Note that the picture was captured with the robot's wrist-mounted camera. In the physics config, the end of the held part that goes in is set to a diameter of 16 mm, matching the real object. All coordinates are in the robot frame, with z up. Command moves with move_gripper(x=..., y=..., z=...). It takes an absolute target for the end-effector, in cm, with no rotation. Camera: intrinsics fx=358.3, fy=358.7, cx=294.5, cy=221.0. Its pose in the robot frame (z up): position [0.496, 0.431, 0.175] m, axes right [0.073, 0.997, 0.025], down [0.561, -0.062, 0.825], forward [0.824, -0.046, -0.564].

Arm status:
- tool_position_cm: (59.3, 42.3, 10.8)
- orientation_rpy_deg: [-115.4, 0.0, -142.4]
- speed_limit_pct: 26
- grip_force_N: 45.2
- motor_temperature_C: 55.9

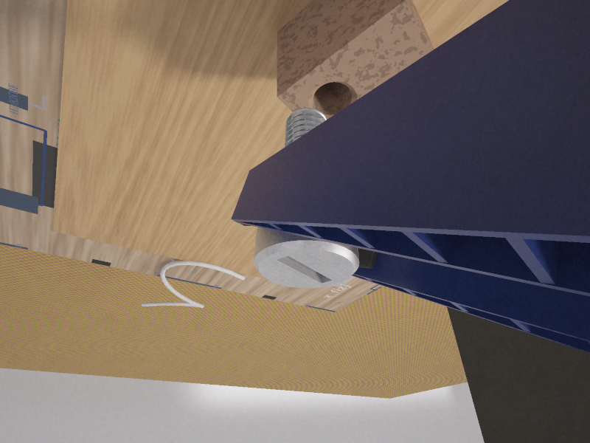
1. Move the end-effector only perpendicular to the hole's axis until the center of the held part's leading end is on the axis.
move_gripper(x=59.9, y=43.4, z=10.8)
